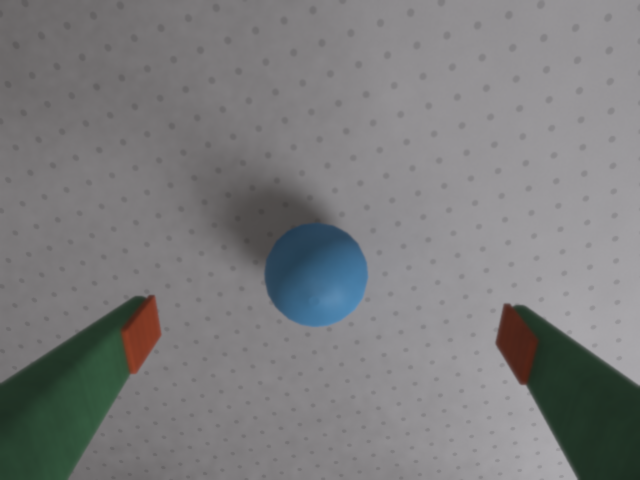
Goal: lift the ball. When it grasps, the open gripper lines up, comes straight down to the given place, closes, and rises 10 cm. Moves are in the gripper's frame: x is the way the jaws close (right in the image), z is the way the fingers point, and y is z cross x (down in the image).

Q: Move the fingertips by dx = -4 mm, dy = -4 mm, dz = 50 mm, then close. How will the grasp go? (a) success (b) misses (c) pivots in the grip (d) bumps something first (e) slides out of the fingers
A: e

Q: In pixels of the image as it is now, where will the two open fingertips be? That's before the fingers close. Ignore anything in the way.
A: (199, 229) and (435, 234)

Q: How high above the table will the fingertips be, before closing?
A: 20 mm

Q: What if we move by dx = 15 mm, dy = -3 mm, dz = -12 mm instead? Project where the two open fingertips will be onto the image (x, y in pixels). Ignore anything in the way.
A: (203, 333) and (591, 343)

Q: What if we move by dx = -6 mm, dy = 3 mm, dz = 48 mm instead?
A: (195, 249) and (430, 254)

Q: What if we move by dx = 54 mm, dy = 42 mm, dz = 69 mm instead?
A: (349, 313) and (543, 318)

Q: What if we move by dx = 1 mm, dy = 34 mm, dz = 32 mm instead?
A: (209, 346) and (449, 353)

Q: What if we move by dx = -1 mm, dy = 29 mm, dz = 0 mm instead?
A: (169, 401) and (476, 410)

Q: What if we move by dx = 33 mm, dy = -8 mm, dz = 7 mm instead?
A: (288, 277) and (621, 285)
